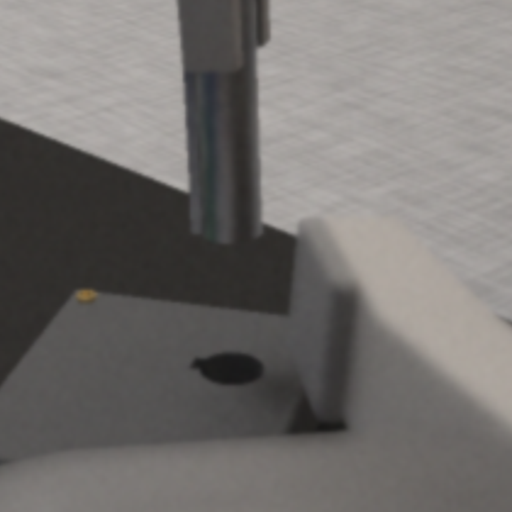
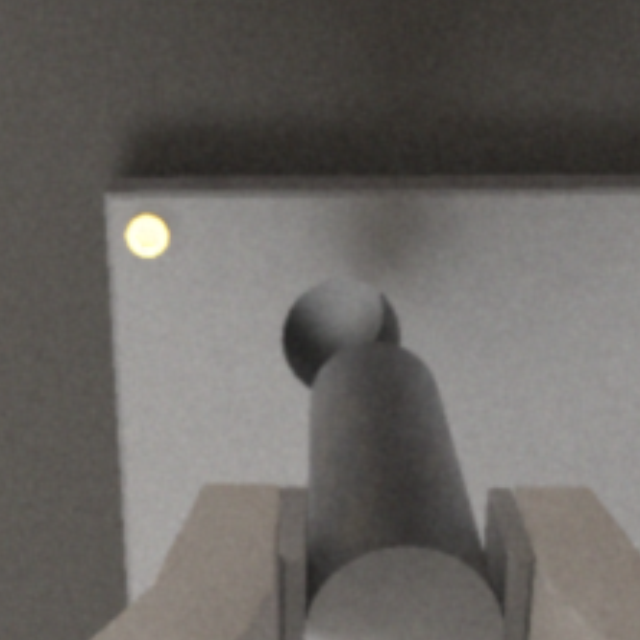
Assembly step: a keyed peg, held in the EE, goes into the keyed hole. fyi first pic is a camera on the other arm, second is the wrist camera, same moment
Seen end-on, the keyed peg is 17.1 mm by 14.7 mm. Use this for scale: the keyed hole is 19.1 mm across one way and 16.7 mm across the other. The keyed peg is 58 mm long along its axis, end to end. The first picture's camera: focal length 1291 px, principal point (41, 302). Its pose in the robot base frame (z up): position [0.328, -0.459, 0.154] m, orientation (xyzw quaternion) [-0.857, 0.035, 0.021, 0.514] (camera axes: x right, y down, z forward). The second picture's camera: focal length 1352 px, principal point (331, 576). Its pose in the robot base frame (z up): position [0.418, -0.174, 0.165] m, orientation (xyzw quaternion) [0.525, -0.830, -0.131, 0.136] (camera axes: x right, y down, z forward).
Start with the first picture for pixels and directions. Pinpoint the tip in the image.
(232, 232)

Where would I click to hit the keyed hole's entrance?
(231, 368)

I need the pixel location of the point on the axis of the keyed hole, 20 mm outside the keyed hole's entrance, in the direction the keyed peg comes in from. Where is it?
(231, 300)

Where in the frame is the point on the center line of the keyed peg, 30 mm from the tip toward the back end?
(227, 112)

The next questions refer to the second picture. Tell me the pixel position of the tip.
(374, 405)

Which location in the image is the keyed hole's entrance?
(341, 339)

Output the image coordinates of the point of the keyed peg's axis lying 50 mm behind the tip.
(398, 594)

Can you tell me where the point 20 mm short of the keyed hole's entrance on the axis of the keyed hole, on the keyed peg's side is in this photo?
(356, 370)

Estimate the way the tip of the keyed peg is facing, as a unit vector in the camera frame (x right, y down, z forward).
[-0.01, -0.42, 0.91]

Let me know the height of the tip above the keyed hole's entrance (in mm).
38.8 mm

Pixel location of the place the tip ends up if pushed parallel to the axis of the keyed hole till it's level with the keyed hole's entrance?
(341, 338)

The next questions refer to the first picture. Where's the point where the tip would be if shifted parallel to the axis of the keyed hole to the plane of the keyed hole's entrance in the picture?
(232, 368)

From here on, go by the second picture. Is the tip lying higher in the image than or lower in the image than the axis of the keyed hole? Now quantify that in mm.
higher, 0.2 mm

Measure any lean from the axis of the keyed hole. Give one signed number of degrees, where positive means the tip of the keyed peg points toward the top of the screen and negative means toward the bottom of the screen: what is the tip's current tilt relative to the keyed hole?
3

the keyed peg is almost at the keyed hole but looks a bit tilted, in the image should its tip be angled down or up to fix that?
its tip should be angled down.
